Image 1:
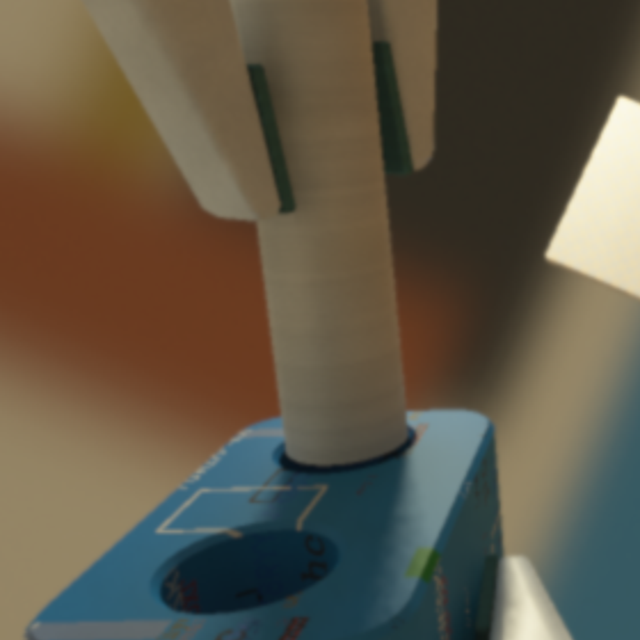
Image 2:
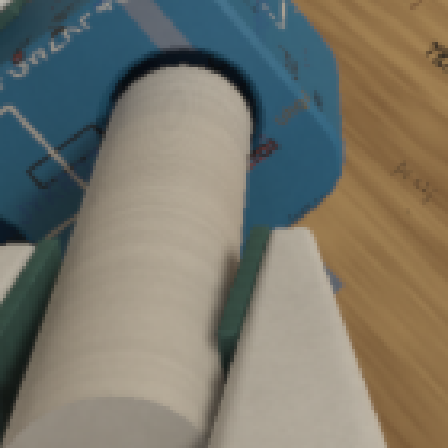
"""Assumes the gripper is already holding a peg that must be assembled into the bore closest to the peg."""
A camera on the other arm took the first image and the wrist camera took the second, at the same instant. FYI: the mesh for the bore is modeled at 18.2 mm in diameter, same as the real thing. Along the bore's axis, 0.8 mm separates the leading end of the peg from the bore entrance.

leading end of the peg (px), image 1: [348, 440]
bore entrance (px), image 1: [346, 444]
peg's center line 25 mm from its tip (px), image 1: [329, 267]
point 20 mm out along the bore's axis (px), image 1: [330, 308]
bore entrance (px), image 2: [181, 122]
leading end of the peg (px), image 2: [180, 130]
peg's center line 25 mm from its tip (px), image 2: [159, 231]
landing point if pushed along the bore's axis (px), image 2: [181, 127]
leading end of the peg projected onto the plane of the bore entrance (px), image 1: [348, 445]

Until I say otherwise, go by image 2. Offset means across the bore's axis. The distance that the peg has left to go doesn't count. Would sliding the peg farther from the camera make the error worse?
Yes

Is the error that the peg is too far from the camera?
Yes

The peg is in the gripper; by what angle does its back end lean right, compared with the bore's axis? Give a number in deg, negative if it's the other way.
0.0

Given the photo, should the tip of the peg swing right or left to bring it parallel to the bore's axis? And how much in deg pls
0.0°

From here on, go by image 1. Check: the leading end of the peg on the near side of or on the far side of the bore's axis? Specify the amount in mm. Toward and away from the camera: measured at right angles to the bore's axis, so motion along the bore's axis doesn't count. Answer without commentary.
1 mm to the near side
